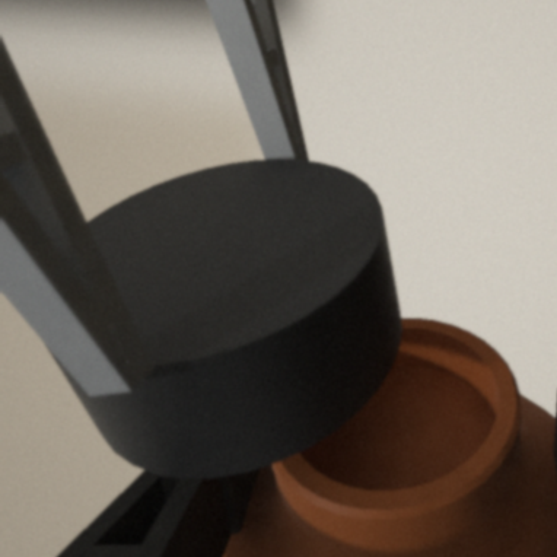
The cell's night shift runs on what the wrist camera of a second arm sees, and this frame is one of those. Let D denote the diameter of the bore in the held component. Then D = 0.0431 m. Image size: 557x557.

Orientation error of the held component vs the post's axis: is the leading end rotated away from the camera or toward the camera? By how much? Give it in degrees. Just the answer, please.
1° away

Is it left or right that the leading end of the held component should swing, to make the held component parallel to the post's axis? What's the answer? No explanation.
Left

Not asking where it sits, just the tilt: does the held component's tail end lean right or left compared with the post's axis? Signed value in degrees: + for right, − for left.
-4

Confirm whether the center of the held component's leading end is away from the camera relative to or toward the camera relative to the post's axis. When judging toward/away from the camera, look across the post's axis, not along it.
Away

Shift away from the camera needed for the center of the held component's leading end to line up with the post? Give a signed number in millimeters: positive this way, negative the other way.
-8.6

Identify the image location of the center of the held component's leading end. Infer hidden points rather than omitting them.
(256, 345)

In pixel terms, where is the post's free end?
(395, 397)

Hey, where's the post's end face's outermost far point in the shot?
(372, 321)

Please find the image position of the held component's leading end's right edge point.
(398, 306)

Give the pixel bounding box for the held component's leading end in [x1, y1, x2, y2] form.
[96, 255, 402, 479]

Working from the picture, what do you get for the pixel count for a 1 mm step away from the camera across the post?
4.6

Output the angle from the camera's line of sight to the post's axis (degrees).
43

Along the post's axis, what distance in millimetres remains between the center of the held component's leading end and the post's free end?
10.3 mm

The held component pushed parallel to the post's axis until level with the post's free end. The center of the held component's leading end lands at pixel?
(267, 390)
